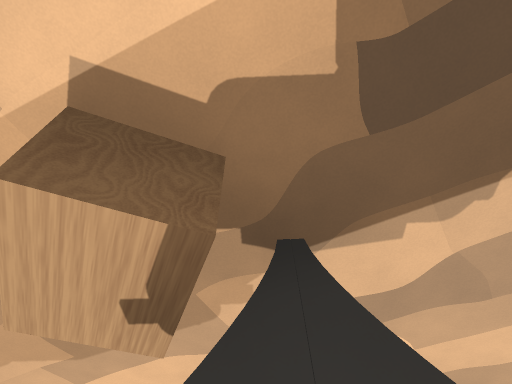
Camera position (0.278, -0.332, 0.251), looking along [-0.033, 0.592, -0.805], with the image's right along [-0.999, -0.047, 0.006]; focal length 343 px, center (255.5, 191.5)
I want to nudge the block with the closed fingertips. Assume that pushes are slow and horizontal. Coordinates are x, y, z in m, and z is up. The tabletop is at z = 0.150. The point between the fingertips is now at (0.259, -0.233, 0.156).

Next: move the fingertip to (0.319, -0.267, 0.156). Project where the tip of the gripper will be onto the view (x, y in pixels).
(119, 176)

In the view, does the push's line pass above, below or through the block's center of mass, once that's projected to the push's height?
Above it

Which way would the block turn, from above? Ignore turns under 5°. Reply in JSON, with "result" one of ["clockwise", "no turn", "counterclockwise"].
{"result": "counterclockwise"}
